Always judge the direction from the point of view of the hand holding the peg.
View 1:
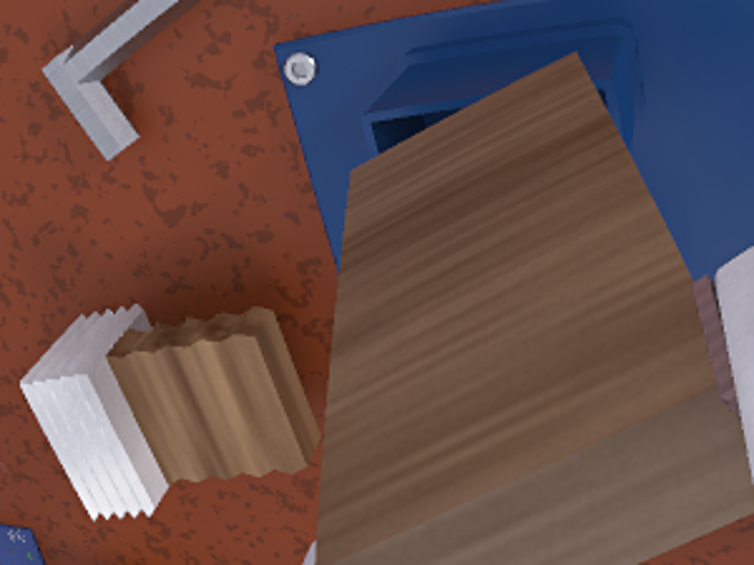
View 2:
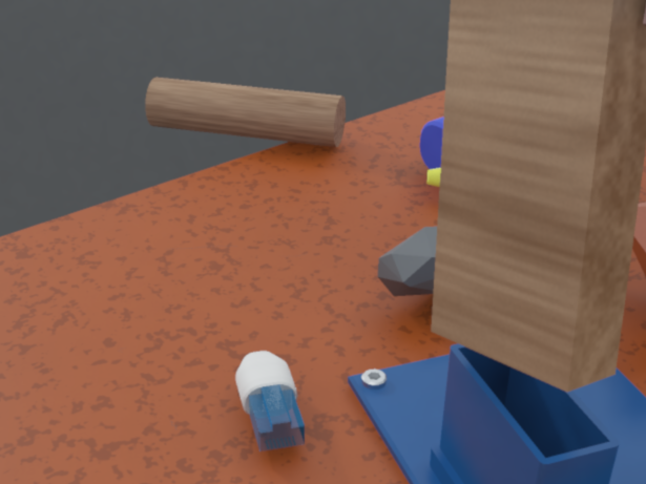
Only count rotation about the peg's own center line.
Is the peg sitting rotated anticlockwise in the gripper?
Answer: No
